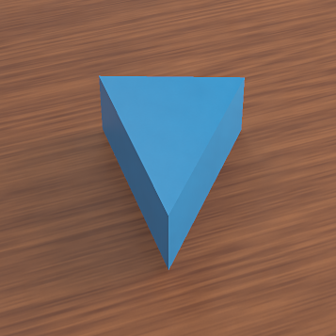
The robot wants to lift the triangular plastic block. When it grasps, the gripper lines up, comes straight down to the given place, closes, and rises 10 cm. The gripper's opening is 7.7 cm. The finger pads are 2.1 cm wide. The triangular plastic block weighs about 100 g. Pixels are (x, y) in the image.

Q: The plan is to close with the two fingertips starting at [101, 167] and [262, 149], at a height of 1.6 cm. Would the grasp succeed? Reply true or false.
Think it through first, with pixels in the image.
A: Way in: clear.
The fingers overlap it by 1.8 cm from their tips.
Width at the pads: 4.9 cm
Once gripped, the pads press on it about 20° from head-on.
Weight: about 100 g
Center of mass: [170, 144], 0.9 cm horizontally from the middle of where it's gripped
The pads can hold that.
Answer: true
